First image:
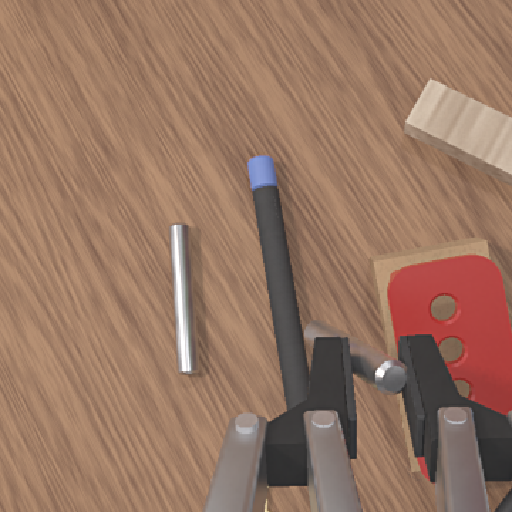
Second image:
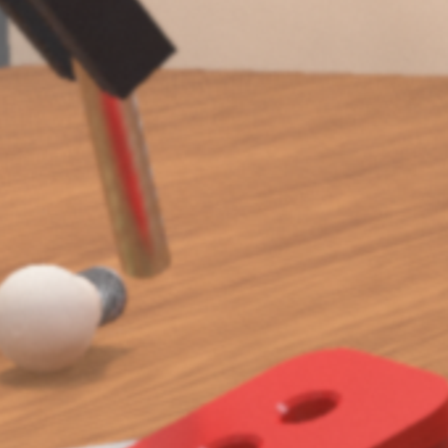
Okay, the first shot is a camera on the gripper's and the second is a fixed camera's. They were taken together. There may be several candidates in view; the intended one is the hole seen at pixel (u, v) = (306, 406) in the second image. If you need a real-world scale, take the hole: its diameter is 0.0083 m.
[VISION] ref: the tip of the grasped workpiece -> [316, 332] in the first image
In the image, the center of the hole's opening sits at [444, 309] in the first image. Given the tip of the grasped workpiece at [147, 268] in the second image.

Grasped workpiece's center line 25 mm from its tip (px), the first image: [345, 350]
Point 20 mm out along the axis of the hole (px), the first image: [457, 321]
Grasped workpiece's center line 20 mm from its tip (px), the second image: [123, 163]
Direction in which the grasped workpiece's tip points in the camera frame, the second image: [0.24, 0.84, 0.48]
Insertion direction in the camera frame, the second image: [0.34, 0.92, 0.20]
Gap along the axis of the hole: 14 mm
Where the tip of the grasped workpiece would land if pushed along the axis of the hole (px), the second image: [175, 347]
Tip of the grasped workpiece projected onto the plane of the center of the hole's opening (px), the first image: [315, 323]
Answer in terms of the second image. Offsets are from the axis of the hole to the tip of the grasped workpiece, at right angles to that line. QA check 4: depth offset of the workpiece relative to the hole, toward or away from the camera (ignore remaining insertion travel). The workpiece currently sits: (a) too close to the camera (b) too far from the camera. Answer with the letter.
b
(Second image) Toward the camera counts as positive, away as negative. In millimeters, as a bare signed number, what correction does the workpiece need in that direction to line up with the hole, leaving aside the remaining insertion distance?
38
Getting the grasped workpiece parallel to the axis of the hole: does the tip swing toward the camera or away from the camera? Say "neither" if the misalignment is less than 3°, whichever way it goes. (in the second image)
Toward
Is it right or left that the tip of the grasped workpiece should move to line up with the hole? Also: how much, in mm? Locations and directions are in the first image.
Right, 40 mm
